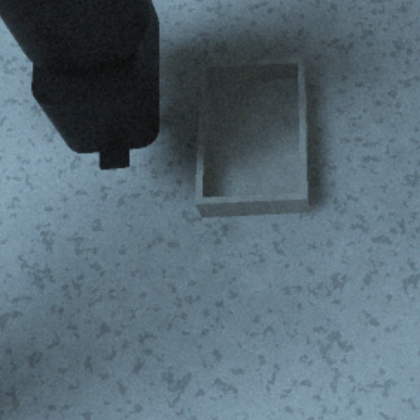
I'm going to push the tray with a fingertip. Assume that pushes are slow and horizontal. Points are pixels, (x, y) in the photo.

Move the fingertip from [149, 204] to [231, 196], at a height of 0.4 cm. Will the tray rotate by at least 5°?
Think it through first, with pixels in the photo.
In the photo, it goes mostly right.
The center of mass is at [254, 138].
The push's line passes below the center of mass.
Pushing right, below the center of mass, turns it counterclockwise.
Answer: Yes
